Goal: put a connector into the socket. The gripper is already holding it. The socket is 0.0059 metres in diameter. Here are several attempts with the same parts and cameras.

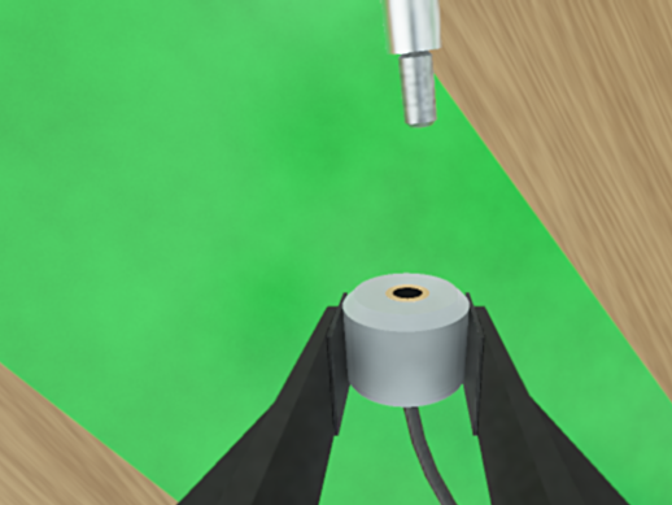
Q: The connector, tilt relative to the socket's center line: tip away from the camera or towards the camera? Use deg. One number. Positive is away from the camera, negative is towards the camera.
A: 5
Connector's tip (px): [421, 125]
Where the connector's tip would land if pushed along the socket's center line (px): [419, 288]
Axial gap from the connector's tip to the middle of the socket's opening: 30 mm

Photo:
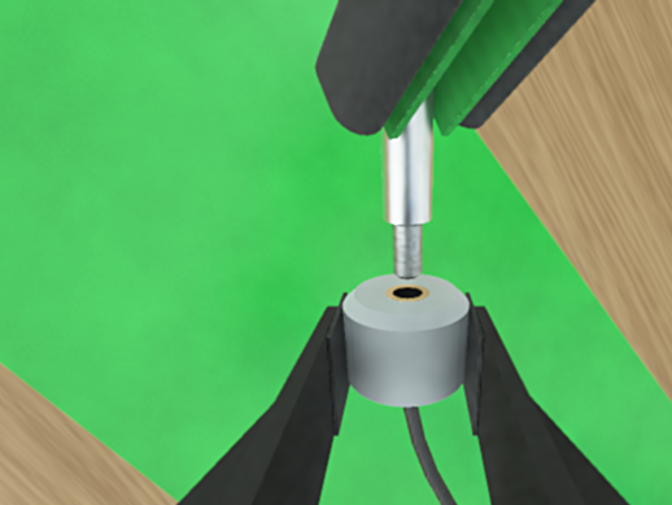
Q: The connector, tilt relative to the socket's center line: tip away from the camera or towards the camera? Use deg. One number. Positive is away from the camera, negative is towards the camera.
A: 0
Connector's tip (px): [407, 275]
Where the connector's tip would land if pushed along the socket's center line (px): [407, 292]
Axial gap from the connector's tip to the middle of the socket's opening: 4 mm

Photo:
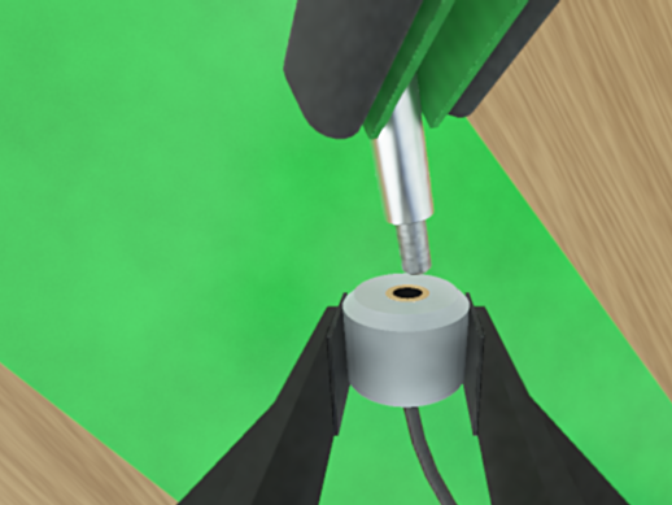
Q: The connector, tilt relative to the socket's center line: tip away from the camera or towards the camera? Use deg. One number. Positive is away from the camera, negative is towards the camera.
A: 7
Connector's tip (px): [417, 270]
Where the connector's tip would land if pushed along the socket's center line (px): [417, 295]
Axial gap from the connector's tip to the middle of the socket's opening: 5 mm

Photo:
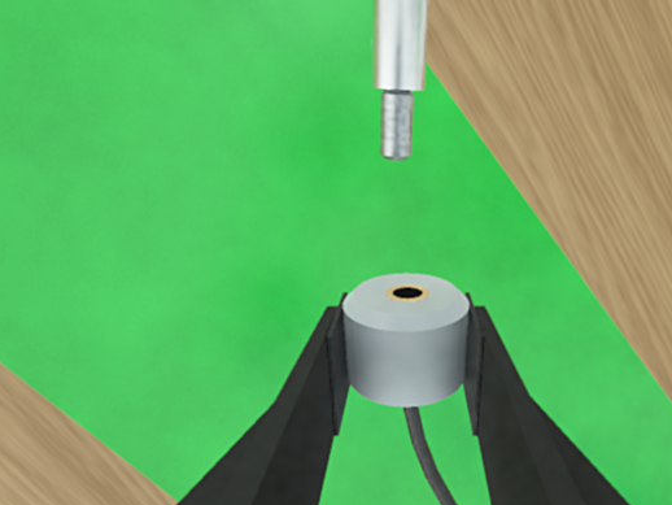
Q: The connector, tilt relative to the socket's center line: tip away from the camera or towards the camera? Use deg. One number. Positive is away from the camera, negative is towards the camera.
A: 1
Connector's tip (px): [395, 159]
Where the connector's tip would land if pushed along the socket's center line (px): [397, 288]
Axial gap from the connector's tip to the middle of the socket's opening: 24 mm

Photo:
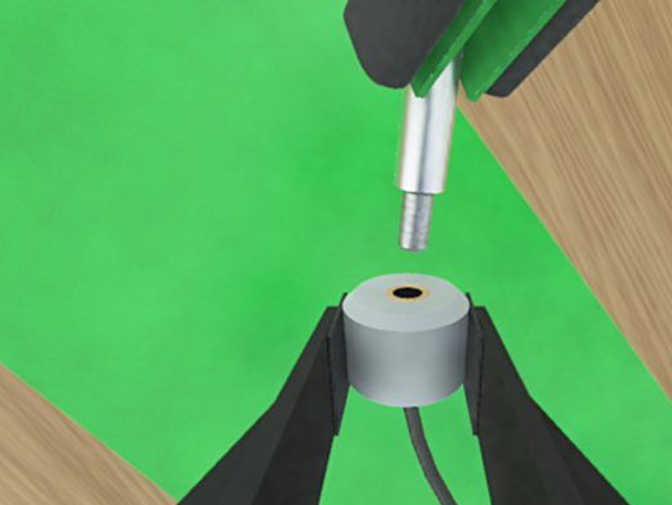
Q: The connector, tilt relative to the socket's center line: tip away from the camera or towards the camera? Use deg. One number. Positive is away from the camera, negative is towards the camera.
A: -1
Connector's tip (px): [411, 248]
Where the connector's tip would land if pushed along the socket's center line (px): [411, 295]
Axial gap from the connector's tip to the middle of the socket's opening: 9 mm

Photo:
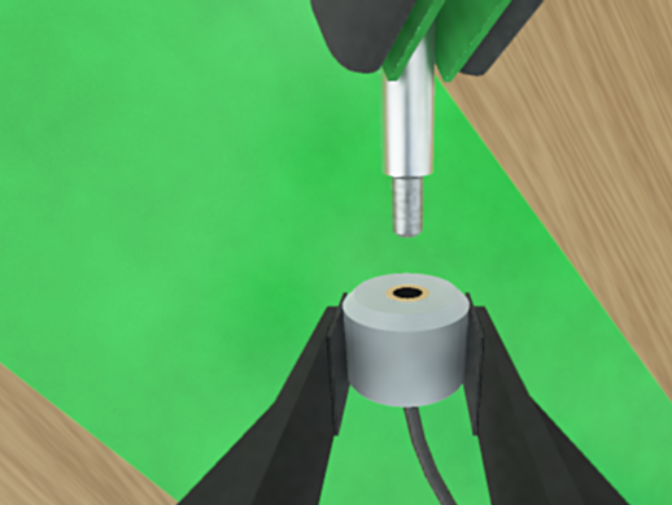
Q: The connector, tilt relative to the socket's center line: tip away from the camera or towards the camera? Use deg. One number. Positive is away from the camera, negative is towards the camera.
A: 0
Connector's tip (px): [407, 234]
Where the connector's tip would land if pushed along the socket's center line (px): [407, 292]
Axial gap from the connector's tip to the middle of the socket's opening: 11 mm

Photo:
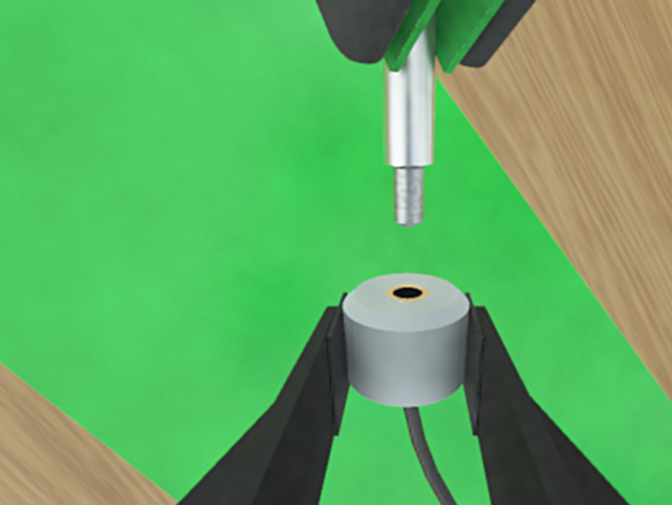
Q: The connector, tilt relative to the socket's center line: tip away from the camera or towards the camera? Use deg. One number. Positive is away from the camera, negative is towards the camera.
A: 0
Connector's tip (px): [408, 224]
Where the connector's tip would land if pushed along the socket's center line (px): [408, 288]
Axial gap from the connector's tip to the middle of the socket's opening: 13 mm

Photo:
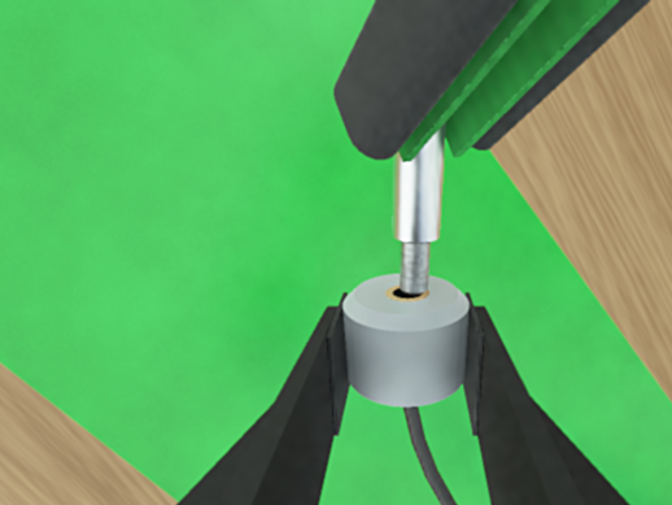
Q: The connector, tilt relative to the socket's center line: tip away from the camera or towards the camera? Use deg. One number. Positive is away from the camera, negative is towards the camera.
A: -1
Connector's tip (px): [413, 291]
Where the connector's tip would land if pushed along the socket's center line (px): [413, 292]
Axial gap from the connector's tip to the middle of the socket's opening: 0 mm
